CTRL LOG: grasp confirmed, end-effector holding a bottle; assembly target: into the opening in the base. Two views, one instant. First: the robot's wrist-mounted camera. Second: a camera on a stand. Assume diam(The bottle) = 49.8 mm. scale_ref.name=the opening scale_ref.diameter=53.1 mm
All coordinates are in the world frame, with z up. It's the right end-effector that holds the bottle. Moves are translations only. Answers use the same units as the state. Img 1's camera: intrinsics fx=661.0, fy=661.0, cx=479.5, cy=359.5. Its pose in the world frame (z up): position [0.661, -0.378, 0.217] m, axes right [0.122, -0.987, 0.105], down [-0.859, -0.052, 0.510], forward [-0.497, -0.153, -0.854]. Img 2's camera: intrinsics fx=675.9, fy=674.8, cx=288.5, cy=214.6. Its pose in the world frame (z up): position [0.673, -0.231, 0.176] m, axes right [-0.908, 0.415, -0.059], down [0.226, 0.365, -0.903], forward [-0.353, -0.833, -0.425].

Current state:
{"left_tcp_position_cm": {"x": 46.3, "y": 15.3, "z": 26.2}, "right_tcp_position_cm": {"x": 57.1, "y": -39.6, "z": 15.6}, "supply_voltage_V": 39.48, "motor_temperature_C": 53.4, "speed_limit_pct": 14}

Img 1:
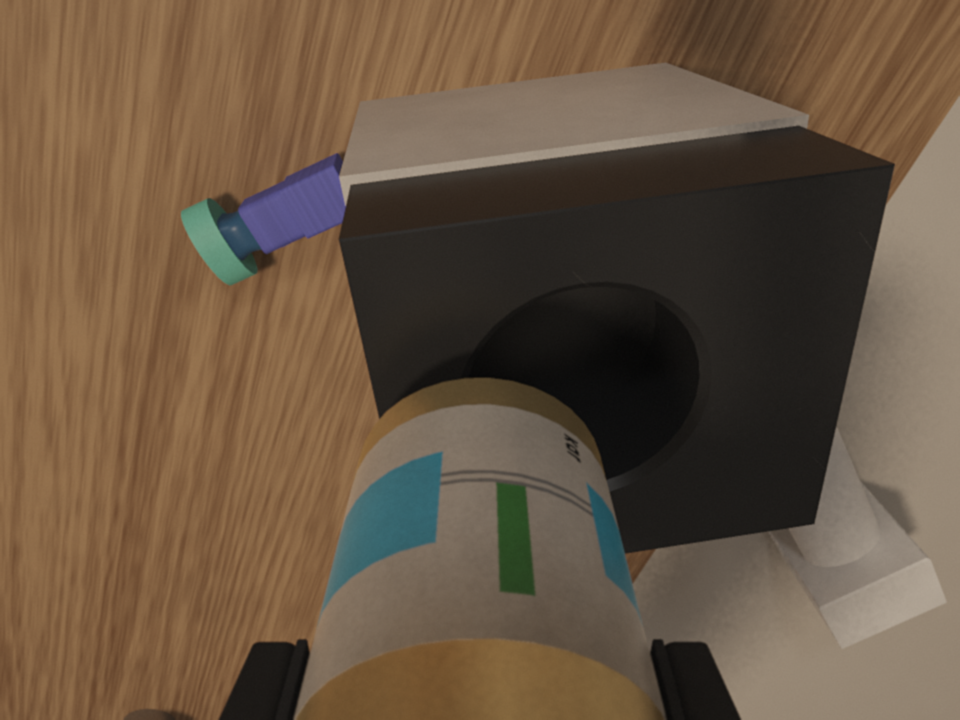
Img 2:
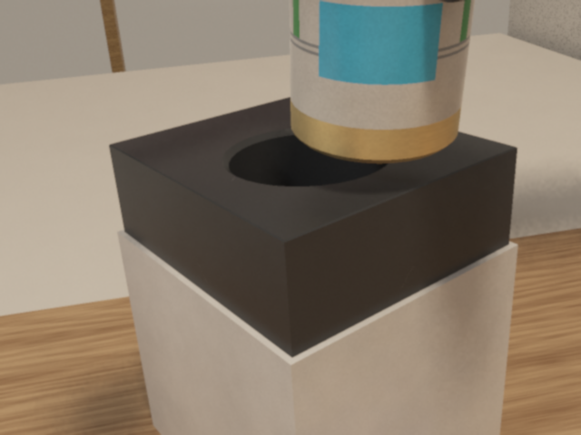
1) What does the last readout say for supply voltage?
39.48 V
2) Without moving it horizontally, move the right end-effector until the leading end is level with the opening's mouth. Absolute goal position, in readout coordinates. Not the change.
{"x": 57.1, "y": -39.6, "z": 14.4}
